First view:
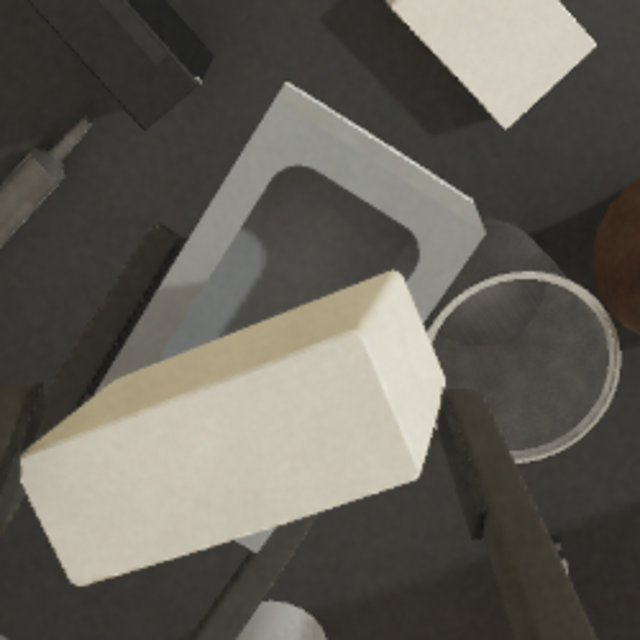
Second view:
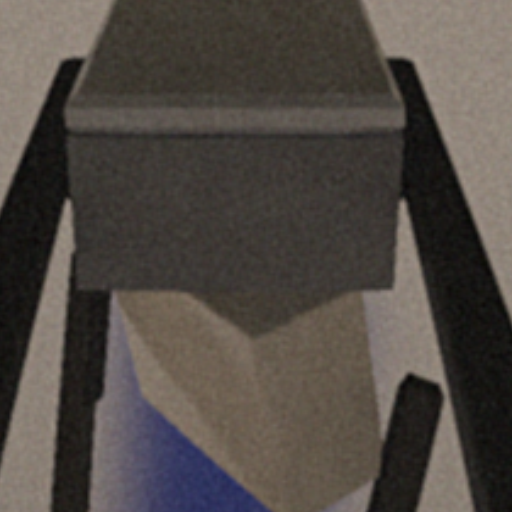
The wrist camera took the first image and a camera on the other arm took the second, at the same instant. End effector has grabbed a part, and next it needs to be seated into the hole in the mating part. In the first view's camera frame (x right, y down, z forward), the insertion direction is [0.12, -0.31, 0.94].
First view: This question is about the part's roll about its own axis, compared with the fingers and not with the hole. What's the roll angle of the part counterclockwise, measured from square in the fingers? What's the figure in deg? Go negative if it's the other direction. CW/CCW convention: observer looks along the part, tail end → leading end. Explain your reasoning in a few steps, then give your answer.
Across its leading end, its midline runs from (247, 326) to (298, 441)
Square in the fingers, that would run from (274, 322) to (272, 444)
So it's rolled about 25° counterclockwise
=> 25

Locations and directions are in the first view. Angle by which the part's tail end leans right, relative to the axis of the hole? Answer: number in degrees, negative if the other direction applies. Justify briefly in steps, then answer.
Leading end at (273, 384)
30 mm back along its center line: (215, 456)
If it were straight, that would be at (251, 479)
The difference has a component of 39.7 px left
At about 8.49 px/mm, that's 39.7 / 8.49 = 4.7 mm
Its tail end leans asin(4.7 / 30) = 9° that way, so its leading end points right
=> -9

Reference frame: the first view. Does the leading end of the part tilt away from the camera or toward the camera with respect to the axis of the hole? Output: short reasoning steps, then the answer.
If it were straight, the part would be seen about 23° from end-on
It's seen about 21° from end-on
Its tail end leans 23 - 21 = 2° toward the camera, so its leading end points away from the camera
=> Away

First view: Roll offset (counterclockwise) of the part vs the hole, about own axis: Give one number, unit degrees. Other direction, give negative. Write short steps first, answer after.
Across its leading end, its midline runs from (247, 326) to (298, 441)
Matched to the hole, that would run from (221, 348) to (325, 420)
So it's rolled about 33° clockwise
=> -33

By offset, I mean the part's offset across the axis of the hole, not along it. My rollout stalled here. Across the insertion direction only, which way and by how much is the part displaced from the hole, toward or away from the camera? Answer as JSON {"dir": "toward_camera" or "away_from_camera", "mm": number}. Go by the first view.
{"dir": "away_from_camera", "mm": 1.1}
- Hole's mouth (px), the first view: (265, 342)
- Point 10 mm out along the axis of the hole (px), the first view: (259, 366)
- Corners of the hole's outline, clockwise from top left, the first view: (287, 152), (432, 244), (245, 511), (112, 432)
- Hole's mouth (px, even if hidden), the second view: (237, 174)
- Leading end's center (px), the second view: (217, 252)
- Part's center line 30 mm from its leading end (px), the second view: (250, 410)
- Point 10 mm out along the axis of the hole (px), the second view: (237, 235)
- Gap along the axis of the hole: 12.7 mm
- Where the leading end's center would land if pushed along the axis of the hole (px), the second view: (216, 174)
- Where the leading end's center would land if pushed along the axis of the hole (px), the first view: (280, 353)
